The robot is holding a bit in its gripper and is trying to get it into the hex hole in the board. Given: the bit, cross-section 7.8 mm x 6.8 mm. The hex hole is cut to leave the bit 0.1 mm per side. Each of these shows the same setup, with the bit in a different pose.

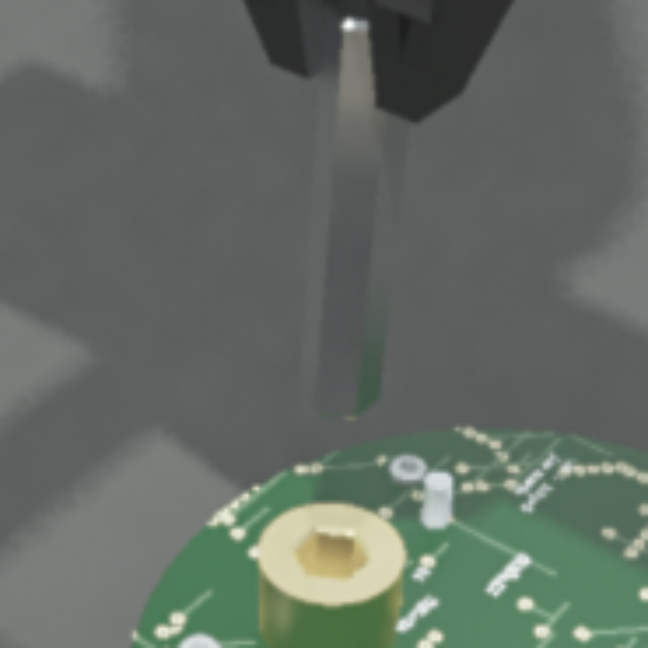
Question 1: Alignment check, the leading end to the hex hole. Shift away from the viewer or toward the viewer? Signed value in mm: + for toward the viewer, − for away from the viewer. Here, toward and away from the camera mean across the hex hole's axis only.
-1.9

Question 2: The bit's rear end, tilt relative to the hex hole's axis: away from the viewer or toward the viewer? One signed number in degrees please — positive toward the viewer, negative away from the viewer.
-3

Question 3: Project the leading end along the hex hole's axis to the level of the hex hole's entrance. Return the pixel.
[331, 564]

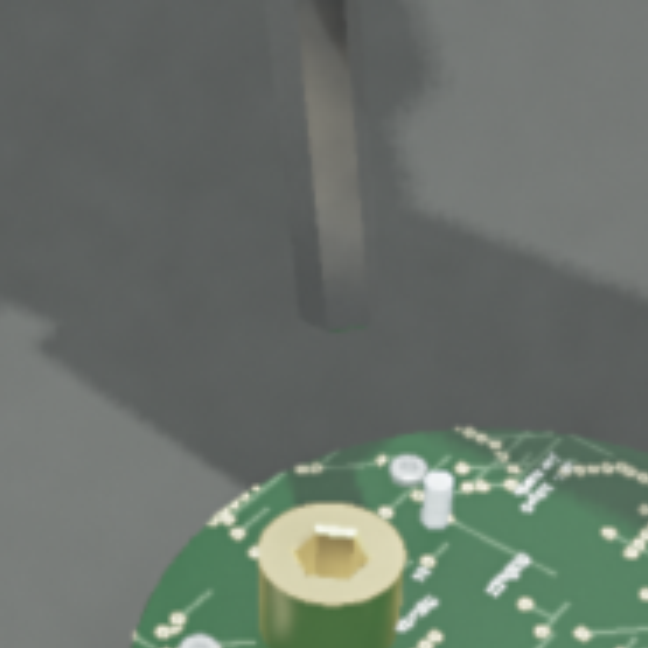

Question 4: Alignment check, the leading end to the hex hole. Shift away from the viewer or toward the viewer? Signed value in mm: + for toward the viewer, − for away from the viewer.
0.0

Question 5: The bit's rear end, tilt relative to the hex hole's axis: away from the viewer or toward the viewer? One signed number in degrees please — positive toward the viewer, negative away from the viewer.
-5

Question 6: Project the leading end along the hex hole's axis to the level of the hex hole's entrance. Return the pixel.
[331, 552]

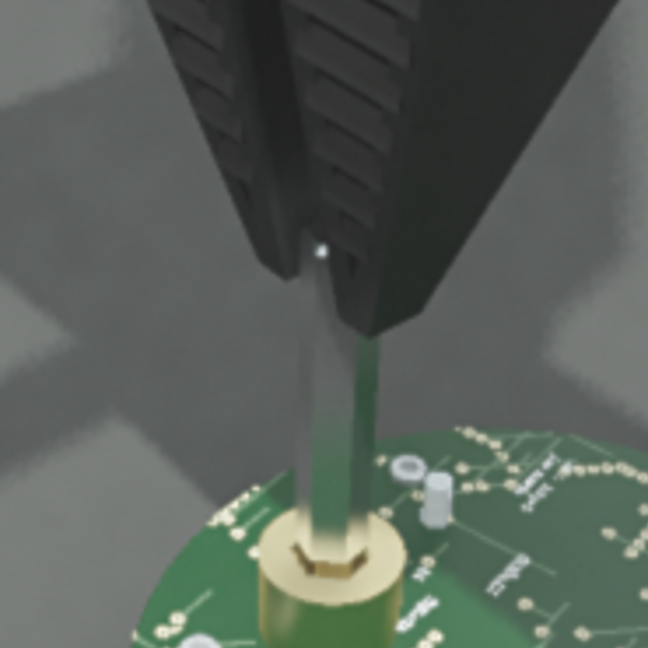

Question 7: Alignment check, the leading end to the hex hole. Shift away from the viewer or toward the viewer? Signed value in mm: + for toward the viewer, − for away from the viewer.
0.0

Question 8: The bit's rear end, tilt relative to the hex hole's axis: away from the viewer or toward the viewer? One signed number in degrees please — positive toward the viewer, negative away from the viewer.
0

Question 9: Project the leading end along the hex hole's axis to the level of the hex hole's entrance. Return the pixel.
[331, 552]

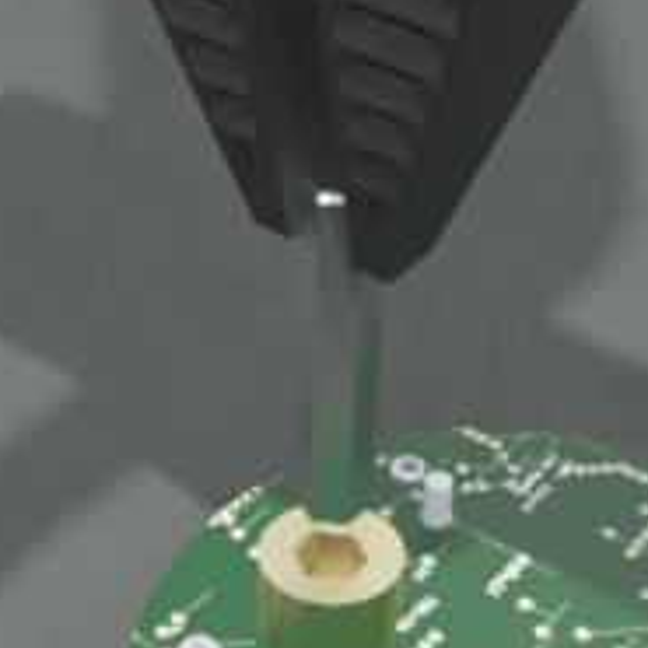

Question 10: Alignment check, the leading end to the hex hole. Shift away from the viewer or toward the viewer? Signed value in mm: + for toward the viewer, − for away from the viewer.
0.0

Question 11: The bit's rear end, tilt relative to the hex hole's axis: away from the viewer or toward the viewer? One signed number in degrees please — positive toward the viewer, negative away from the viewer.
0

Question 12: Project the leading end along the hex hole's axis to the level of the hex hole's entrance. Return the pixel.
[331, 552]
